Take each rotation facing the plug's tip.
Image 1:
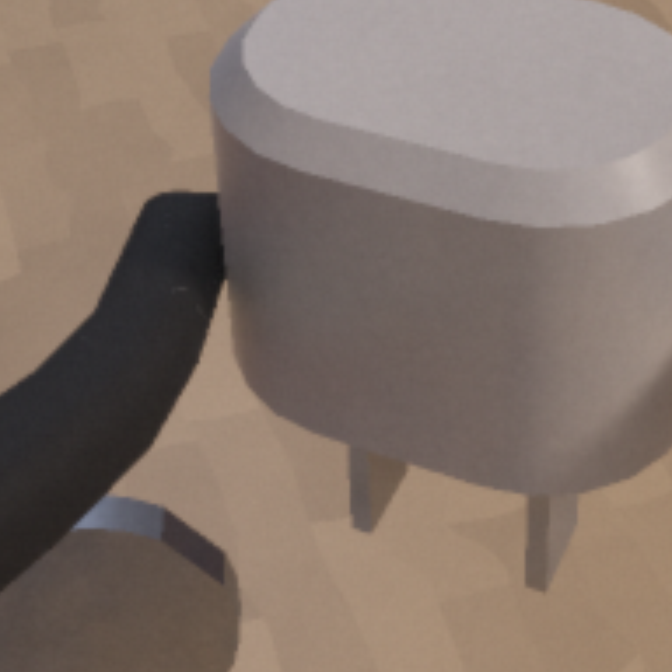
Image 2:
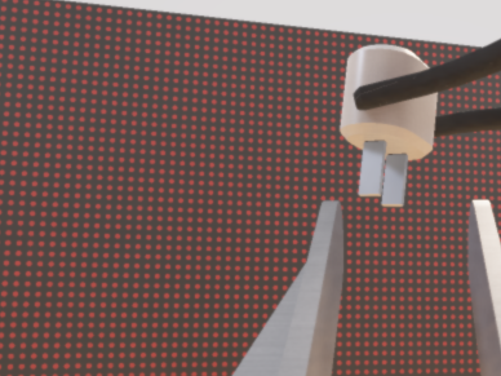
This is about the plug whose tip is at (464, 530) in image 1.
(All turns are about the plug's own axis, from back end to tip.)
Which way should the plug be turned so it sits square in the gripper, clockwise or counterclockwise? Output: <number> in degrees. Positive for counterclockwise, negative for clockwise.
-22
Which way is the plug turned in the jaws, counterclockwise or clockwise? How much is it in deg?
counterclockwise, 22°
